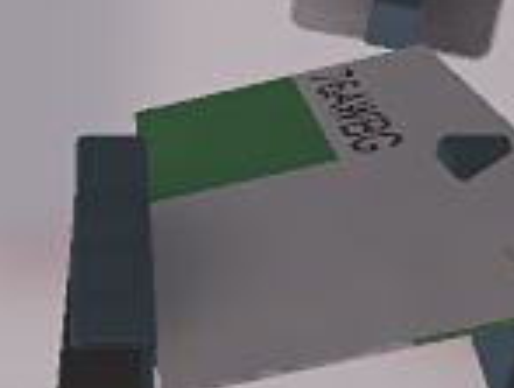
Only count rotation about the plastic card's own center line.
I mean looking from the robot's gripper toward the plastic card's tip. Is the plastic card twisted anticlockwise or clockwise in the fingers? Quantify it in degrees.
14 deg anticlockwise
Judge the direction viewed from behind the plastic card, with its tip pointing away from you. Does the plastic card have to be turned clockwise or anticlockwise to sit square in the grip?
Clockwise
